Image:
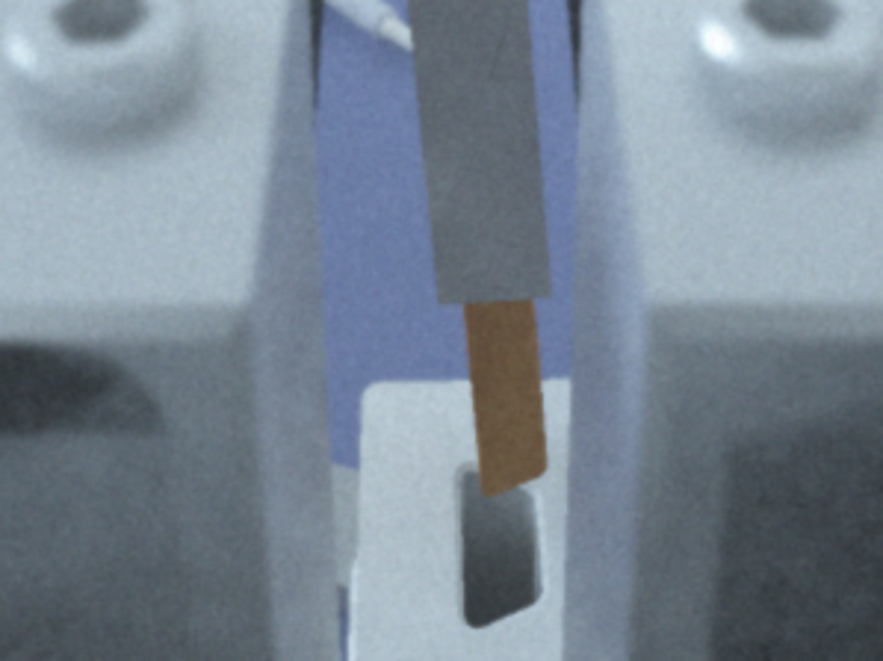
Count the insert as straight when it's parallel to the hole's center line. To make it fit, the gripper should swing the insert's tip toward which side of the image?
Left
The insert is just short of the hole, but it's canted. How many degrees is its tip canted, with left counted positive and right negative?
-5°
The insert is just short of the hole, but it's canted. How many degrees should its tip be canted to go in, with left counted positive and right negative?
+5°
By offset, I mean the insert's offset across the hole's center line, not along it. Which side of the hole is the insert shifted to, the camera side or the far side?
The far side, 4.5 mm.
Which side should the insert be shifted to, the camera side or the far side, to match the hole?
The camera side, 4.5 mm.
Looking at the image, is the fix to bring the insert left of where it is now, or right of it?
The fix is to bring it left.
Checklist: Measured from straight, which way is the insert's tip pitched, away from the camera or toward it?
The tip is pitched 11° toward the camera.
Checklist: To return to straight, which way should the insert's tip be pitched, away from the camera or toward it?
The tip should be pitched 11° away from the camera.
